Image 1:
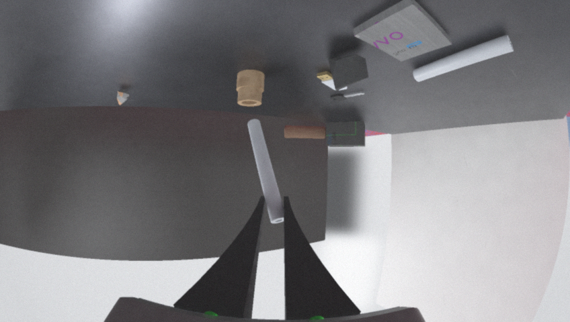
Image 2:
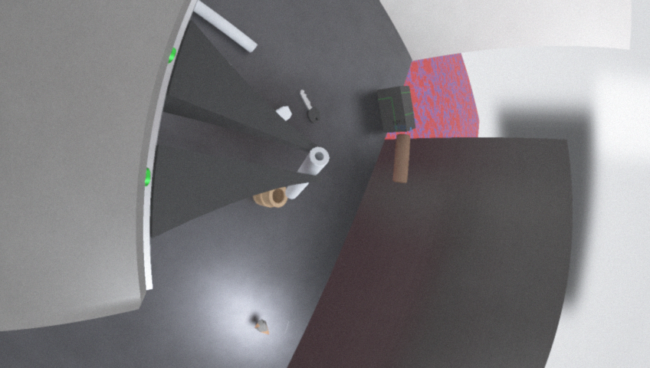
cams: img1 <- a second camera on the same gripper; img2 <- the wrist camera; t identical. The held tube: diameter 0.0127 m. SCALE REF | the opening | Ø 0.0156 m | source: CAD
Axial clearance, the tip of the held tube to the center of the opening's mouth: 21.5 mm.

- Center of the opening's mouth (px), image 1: [249, 103]
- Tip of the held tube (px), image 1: [253, 123]
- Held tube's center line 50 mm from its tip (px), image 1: [264, 164]
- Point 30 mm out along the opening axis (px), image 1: [248, 131]
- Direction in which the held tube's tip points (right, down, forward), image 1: [-0.26, -0.83, 0.49]
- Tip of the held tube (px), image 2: [291, 192]
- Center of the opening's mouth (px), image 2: [278, 195]
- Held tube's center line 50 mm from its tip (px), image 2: [301, 179]
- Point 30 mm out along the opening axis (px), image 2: [296, 198]
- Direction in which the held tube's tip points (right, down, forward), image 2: [-0.29, 0.25, 0.92]
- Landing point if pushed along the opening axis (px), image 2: [279, 190]
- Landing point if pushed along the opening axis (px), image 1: [254, 103]

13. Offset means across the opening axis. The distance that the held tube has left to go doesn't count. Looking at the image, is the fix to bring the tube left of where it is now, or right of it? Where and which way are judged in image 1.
The fix is to bring it left.

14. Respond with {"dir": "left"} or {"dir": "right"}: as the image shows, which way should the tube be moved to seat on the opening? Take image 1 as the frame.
{"dir": "left"}

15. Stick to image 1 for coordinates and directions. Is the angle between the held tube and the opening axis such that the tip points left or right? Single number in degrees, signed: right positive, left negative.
-11

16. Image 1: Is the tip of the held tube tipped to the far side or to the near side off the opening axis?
Far side

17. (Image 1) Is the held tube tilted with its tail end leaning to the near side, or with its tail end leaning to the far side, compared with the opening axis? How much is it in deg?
Near side, 32 degrees

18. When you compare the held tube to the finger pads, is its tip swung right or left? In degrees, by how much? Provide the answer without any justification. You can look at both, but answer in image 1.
Left, 15 degrees

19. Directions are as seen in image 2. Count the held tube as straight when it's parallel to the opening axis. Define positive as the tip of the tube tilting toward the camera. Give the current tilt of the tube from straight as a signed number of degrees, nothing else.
-31

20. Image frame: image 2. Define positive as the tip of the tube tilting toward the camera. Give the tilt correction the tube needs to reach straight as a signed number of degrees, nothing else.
31
